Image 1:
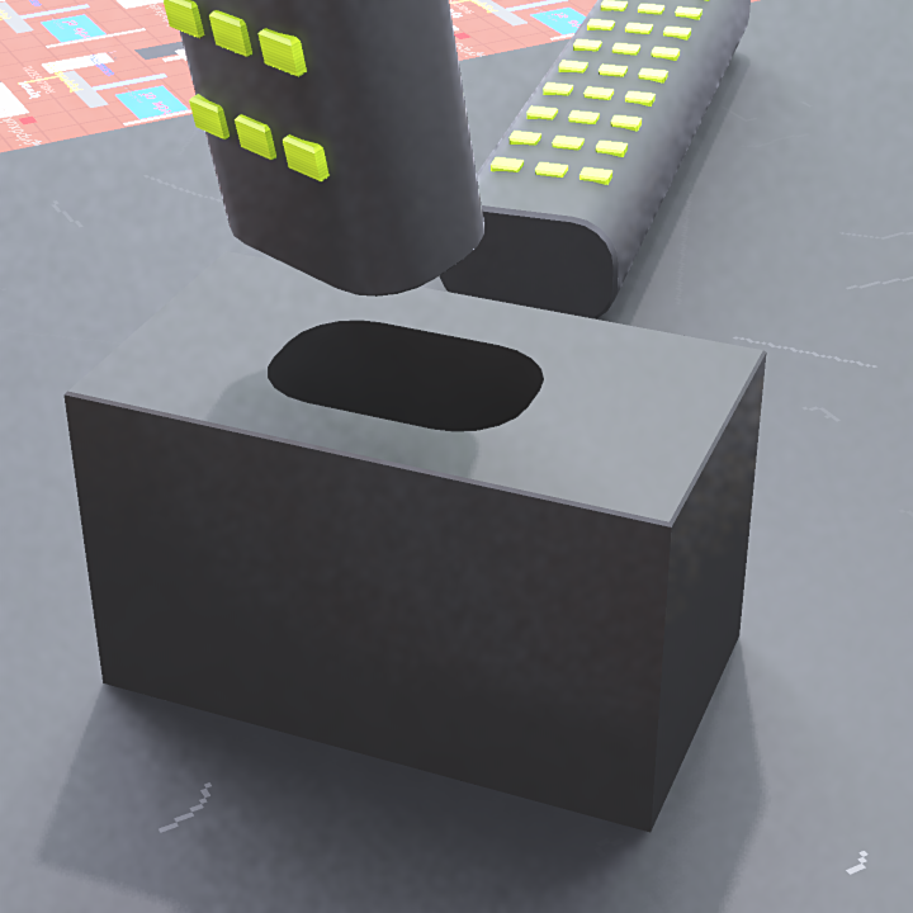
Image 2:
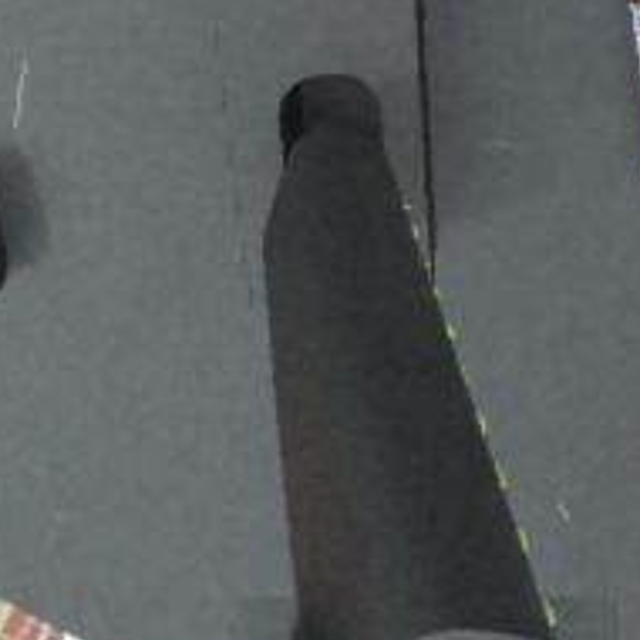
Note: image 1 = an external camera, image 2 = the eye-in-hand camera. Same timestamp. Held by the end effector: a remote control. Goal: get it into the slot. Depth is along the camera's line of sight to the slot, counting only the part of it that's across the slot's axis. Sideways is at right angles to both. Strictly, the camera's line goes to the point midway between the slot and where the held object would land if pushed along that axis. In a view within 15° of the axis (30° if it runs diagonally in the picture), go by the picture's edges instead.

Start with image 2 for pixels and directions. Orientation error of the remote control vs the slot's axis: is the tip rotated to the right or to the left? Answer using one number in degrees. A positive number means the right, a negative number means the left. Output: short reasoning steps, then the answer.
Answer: Tip at [325, 204]
50 mm back along its center line: [349, 326]
If it were straight, that would be at [294, 308]
The difference has a component of 57.8 px to the right
At about 6.46 px/mm, that's 57.8 / 6.46 = 8.9 mm
Its rear end leans asin(8.9 / 50) = 10° that way, so its tip points to the left
So: -10
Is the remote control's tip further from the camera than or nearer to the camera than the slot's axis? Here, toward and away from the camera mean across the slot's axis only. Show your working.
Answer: Image 2: tip at [325, 204], slot at [332, 150]
Image 1: tip at [355, 228], slot at [404, 373]
Let g be the gap along the axis, d the offset away from image 2's camera, and s the offset to the right in image 2
s ≈ 1.9 mm
In image 2 it looks 10.3 mm out along the axis: 0.29 g + 0.96 d - 0.01 s = 10.3
In image 1 it looks 16.4 mm out along the axis: 0.87 g + 0.36 d - 0.35 s = 16.4
Solving: g = 17.3 mm, d = 5.5 mm
So: further
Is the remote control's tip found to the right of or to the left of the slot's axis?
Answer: right
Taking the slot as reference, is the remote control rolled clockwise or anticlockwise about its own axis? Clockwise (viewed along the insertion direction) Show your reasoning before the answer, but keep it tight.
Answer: Across its tip, its midline runs from [279, 193] to [370, 215]
Matched to the slot, that would run from [277, 211] to [373, 197]
So it's rolled about 24° clockwise
So: clockwise
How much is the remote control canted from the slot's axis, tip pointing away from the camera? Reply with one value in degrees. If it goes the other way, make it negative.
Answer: -1
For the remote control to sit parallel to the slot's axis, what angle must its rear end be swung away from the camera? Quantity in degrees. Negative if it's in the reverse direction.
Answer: -1
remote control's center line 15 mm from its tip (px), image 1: [331, 111]
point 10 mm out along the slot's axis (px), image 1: [403, 297]
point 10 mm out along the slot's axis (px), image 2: [327, 164]
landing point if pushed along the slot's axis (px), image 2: [333, 177]
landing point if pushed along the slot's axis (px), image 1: [360, 362]
